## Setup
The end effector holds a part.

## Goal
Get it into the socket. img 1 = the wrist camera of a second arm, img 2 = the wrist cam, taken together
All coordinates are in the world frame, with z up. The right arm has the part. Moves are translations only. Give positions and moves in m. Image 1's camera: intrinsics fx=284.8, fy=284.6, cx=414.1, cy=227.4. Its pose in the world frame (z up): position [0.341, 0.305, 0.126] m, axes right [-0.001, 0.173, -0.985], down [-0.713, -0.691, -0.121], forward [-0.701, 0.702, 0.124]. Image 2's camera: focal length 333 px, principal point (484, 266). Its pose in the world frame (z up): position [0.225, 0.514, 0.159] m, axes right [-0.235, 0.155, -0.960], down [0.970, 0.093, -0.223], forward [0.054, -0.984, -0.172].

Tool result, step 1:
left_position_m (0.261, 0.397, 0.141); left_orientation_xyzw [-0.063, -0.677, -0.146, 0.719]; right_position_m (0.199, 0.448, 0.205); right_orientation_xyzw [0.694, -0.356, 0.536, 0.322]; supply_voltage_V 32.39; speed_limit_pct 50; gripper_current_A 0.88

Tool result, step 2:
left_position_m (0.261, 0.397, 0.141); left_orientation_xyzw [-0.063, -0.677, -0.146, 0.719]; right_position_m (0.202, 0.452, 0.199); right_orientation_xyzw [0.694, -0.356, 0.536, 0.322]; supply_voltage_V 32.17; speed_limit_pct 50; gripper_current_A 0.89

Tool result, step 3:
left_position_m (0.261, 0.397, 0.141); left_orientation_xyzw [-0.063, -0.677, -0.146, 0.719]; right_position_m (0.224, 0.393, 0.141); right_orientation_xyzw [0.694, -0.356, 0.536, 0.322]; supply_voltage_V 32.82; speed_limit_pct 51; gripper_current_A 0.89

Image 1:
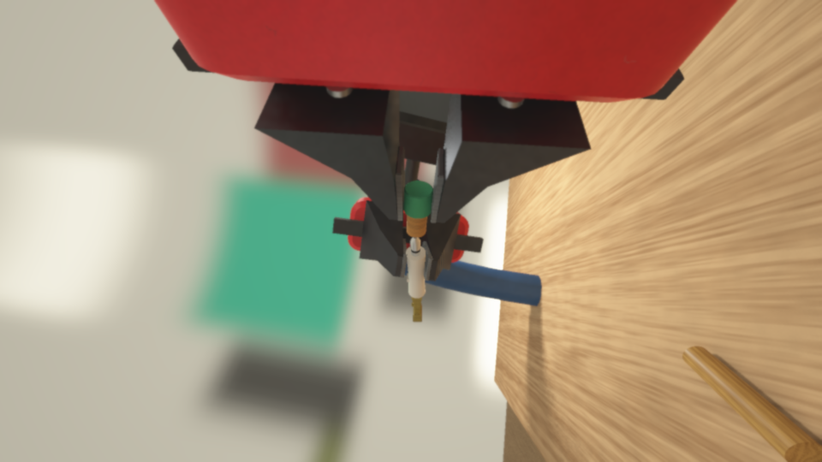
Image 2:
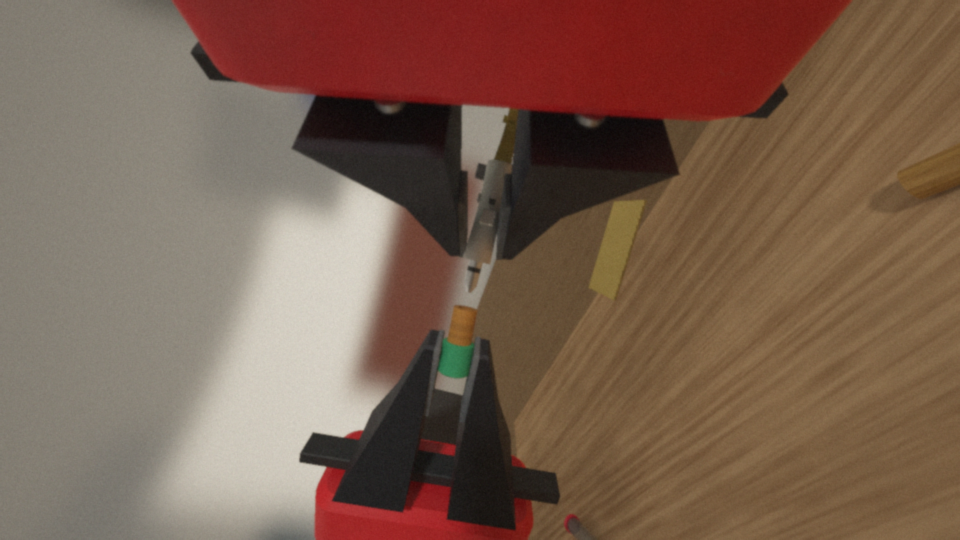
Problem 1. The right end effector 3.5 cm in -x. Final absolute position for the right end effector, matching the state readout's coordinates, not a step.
(0.189, 0.393, 0.141)
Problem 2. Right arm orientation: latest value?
[0.694, -0.356, 0.536, 0.322]
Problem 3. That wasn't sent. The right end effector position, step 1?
(0.199, 0.448, 0.205)
